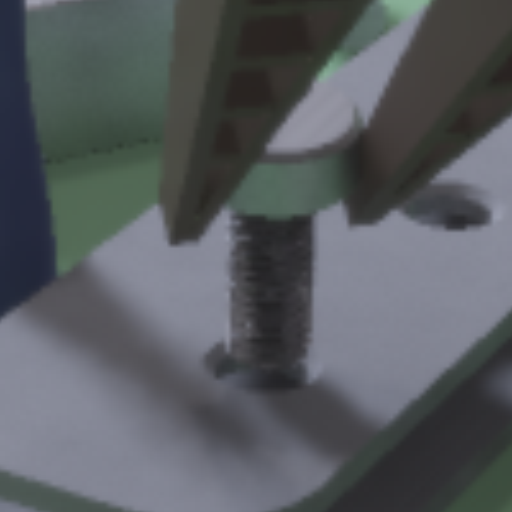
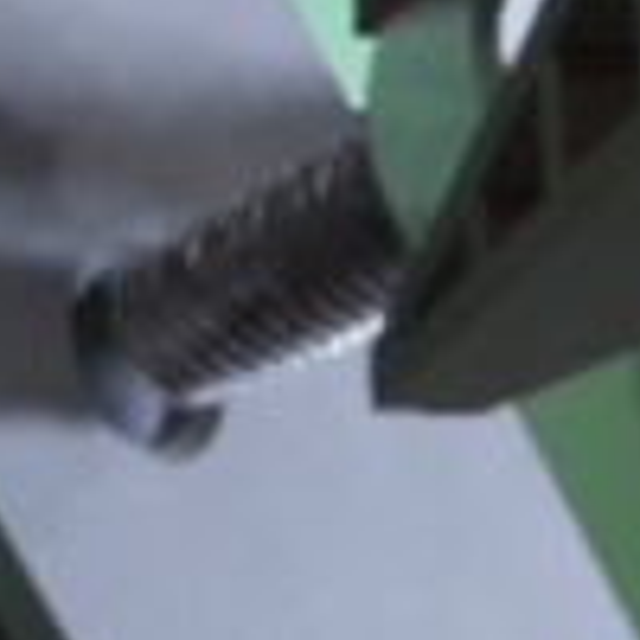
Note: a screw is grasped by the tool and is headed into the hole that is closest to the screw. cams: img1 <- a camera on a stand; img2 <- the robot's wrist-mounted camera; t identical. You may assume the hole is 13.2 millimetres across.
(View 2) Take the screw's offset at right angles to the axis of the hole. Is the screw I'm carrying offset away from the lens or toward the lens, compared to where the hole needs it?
It's offset toward the lens.
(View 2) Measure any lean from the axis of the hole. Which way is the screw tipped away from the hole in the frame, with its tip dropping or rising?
dropping
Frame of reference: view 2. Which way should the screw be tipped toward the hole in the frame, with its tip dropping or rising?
rising
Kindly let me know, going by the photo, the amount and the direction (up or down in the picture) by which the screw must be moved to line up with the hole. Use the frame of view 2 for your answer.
Down, 0.9 mm
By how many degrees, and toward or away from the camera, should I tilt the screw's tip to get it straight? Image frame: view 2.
3 degrees, toward the camera.
